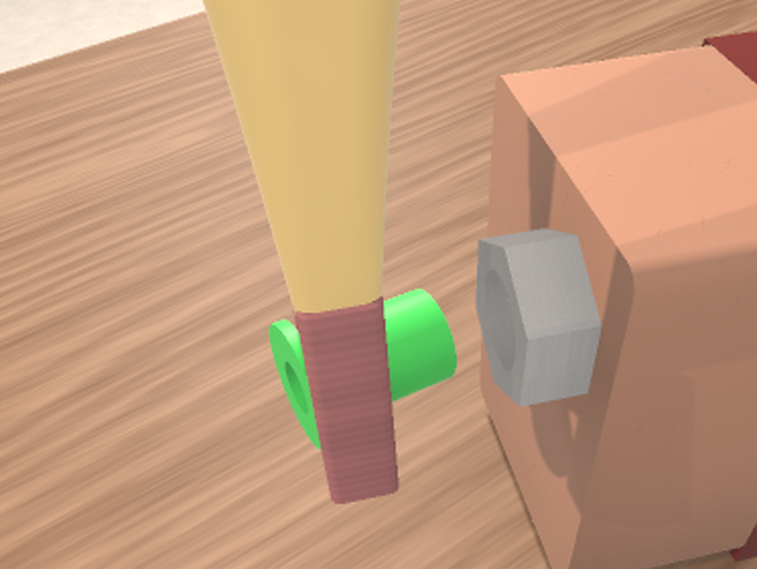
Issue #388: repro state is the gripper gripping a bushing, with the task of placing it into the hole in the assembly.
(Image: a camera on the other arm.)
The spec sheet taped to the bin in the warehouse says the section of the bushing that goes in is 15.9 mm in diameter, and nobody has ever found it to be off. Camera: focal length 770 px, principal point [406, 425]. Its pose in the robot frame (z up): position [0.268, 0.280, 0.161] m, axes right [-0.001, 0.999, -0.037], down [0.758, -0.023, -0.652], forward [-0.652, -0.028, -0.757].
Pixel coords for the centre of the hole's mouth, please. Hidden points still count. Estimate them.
[498, 321]

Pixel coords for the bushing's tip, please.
[432, 334]

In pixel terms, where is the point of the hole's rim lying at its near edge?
[512, 318]

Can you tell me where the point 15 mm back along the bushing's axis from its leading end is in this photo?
[352, 365]

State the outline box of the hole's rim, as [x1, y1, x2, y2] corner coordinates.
[483, 269, 515, 372]

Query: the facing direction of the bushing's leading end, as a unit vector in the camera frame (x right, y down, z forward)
[0.88, -0.38, 0.29]

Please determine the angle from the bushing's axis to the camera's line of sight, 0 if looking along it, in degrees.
69

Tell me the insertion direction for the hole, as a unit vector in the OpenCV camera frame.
[0.97, -0.19, 0.12]

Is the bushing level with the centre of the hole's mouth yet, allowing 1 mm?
No

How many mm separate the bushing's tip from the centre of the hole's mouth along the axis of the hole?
13 mm

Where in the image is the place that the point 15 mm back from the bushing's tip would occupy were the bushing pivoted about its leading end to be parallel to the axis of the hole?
[344, 350]

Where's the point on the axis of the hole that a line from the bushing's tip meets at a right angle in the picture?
[428, 334]

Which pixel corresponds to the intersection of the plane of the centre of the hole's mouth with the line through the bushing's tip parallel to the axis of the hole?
[504, 321]

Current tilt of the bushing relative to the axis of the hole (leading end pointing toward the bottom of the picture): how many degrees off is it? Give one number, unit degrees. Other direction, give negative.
-10

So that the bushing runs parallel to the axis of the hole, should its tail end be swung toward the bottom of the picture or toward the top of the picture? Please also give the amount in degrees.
10 degrees up

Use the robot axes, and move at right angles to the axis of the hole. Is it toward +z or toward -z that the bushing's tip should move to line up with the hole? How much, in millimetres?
2 mm -z

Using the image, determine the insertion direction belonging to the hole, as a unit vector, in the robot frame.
[-0.22, 0.97, 0.00]

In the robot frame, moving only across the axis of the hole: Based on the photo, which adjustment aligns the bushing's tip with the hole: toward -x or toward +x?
-x

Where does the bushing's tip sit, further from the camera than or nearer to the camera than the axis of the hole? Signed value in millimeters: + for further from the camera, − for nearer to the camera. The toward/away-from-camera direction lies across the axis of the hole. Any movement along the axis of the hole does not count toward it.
-4

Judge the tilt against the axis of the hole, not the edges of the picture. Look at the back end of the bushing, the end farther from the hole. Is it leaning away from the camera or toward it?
Toward it

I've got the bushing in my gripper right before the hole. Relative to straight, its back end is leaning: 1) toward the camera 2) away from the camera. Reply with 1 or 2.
1
